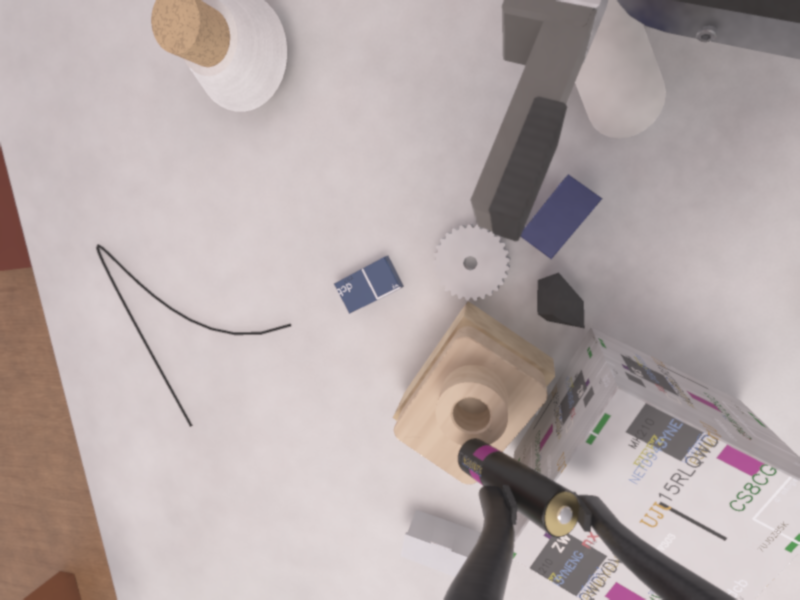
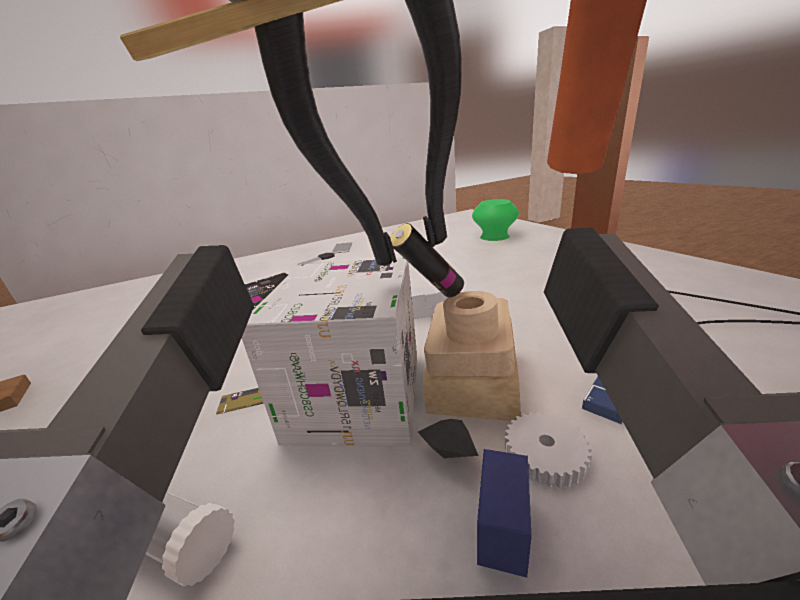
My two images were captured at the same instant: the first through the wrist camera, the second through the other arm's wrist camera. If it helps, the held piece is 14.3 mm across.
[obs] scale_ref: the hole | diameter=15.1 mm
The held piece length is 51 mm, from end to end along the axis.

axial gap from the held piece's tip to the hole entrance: 4 mm
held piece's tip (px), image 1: [472, 455]
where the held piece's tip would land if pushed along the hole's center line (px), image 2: [454, 293]
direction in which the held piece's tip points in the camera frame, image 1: [-0.38, -0.02, 0.92]
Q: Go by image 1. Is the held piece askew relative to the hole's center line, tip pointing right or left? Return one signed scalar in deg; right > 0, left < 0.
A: -34
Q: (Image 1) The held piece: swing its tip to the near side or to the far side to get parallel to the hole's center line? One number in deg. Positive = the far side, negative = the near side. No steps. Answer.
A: -18
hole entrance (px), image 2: [469, 301]
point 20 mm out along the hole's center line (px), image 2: [465, 267]
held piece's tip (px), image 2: [453, 286]
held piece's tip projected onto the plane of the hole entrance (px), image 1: [473, 449]
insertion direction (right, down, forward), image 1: [0.23, -0.25, 0.94]
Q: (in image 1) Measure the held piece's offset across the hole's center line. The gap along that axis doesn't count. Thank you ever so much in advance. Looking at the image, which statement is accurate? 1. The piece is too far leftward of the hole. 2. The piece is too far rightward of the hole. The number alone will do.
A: 2
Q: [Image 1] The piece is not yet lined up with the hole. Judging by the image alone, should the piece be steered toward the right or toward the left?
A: Toward the left
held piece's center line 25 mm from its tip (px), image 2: [429, 263]
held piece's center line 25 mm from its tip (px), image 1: [510, 480]
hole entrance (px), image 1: [471, 415]
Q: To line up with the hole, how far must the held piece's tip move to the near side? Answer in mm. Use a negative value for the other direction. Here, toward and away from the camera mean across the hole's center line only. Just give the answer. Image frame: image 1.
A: +15
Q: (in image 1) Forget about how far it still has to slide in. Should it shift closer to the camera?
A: Yes
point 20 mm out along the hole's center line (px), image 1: [467, 443]
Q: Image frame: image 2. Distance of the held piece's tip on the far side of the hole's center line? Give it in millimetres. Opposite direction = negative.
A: +13
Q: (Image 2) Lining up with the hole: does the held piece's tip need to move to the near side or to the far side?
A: near side
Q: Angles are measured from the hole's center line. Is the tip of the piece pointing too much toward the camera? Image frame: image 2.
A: No
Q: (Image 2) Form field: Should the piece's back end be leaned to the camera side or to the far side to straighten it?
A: The back end should be leaned 29° to the far side.
